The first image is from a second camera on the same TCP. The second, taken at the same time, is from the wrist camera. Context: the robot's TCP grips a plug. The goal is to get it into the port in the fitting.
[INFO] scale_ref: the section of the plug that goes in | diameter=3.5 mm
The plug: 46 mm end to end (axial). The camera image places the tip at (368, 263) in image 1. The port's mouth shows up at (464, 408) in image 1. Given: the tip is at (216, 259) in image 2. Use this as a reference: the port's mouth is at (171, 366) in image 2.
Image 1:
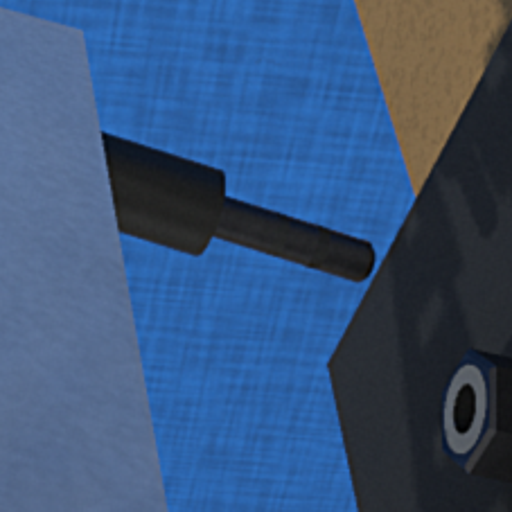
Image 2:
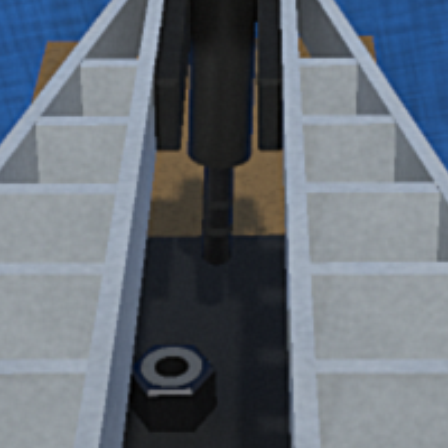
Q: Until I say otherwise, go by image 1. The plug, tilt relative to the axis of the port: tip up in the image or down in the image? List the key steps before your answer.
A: Tip at (368, 263)
20 mm back along its center line: (138, 190)
If it were straight, that would be at (133, 209)
The difference has a component of 19.6 px up in the image
At about 12.62 px/mm, that's 19.6 / 12.62 = 1.6 mm
Its tail end leans asin(1.6 / 20) = 5° that way, so its tip points down in the image
So: down
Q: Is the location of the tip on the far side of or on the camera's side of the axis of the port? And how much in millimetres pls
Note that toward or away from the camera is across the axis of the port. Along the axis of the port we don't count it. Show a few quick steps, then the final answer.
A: Image 1: tip at (368, 263), port at (464, 408)
Image 2: tip at (216, 259), port at (171, 366)
Let g be the gap along the axis, d the offset away from image 1's camera, and s the offset downward in image 1
s ≈ -9.5 mm
In image 1 it looks 9.0 mm out along the axis: 0.9 g + 0.43 d + 0.02 s = 9.0
In image 2 it looks 5.9 mm across the axis (right is positive): -0.58 d - 0.82 s = 5.9
Solving: g = 8.7 mm, d = 3.3 mm
So: far side, 3.3 mm
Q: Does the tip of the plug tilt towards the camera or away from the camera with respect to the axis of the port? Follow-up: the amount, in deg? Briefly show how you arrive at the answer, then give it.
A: Tip at (368, 263)
20 mm back along its center line: (138, 190)
If it were straight, that would be at (133, 209)
The difference has a component of 0.0 px away from the camera
At about 3.0 px/mm, that's 0.0 / 3.0 = 0.0 mm
Its tail end leans asin(0.0 / 20) = 0° that way
So: 0°
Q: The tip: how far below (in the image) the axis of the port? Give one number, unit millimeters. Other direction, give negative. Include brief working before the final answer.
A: Tip at (368, 263), port at (464, 408)
Gap along the axis ≈ 8.6 mm
Pushed straight in, it lands at (467, 286)
Its miss has a component of 119.9 px up in the image
Scale that way ≈ 12.64 px/mm
Offset = 119.9 / 12.64 = 9.5 mm
So: -9.5
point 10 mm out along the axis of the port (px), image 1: (345, 382)
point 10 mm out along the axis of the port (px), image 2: (167, 294)
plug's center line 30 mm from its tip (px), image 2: (223, 22)
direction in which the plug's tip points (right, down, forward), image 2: [-0.03, 0.92, 0.39]
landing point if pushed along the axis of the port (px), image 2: (218, 319)
